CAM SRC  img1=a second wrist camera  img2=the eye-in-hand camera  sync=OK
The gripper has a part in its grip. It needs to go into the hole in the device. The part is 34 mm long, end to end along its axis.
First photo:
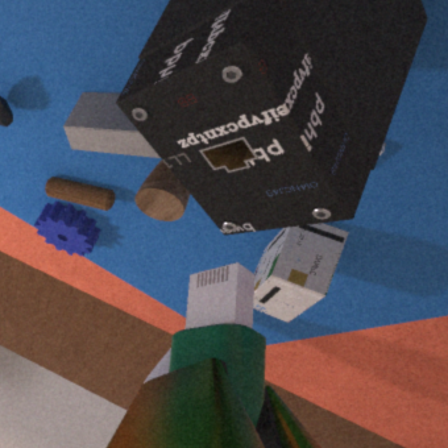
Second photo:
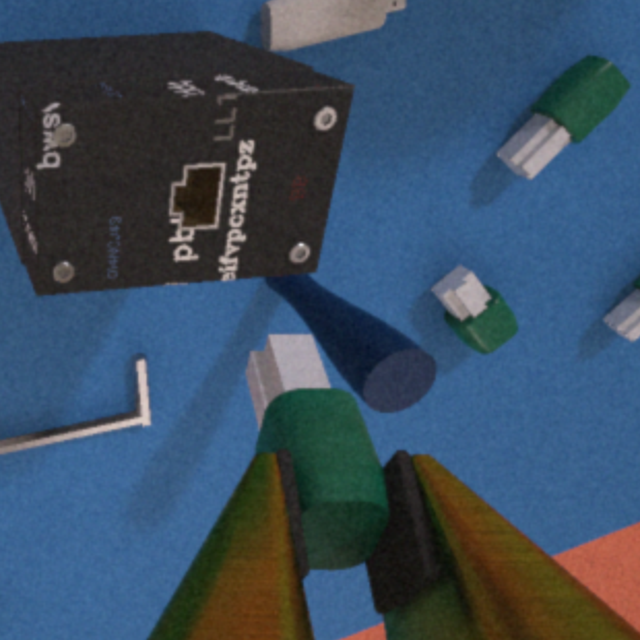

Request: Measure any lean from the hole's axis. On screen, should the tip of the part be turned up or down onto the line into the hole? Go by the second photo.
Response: down

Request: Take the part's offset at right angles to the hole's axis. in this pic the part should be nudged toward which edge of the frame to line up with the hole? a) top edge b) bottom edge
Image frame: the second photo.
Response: a

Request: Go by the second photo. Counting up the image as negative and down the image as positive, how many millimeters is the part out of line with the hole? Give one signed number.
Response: +14.1 mm

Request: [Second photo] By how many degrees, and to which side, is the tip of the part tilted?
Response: 11° to the right
